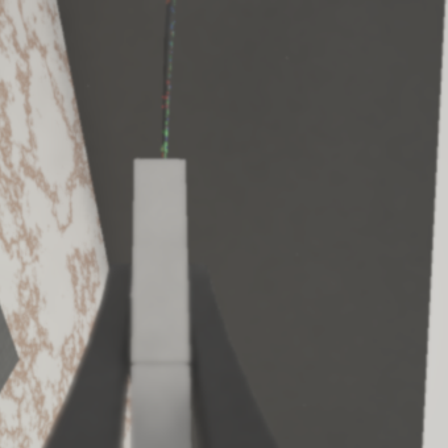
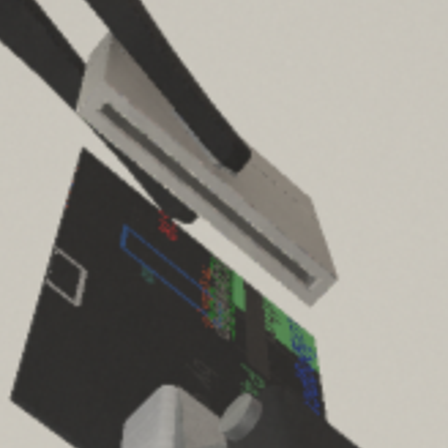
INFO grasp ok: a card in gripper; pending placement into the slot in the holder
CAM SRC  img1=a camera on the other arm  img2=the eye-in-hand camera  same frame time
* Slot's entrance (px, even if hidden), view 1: [158, 241]
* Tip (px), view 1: [164, 126]
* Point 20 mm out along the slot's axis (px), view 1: [158, 164]
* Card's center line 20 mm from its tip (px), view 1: [168, 58]
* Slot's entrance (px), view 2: [211, 198]
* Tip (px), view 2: [201, 246]
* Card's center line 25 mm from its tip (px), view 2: [200, 307]
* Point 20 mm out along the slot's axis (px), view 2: [215, 232]
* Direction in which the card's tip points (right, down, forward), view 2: [0.03, -0.48, 0.88]
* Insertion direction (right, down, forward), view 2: [0.00, -0.44, 0.90]
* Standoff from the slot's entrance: 28.6 mm
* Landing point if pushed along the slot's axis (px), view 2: [197, 196]
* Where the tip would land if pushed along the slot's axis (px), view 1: [164, 236]

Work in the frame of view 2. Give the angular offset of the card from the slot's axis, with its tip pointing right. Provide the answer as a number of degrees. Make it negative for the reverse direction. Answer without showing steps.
+2.4

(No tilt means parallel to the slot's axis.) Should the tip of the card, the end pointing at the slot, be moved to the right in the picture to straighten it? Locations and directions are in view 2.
No

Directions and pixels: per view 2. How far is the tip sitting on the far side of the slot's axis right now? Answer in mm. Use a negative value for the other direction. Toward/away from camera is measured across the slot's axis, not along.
-0.8

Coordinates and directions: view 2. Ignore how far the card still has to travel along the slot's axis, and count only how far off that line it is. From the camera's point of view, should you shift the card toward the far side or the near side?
The far side

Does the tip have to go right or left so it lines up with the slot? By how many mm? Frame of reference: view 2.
2.6 mm right

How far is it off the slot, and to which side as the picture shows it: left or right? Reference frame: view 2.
2.6 mm to the left

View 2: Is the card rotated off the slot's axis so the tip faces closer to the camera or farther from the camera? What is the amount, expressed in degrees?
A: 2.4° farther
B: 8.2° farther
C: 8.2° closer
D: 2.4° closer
D

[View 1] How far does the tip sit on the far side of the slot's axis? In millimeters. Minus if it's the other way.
-2.4

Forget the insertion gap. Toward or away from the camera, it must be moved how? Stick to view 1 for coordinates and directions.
Away from the camera
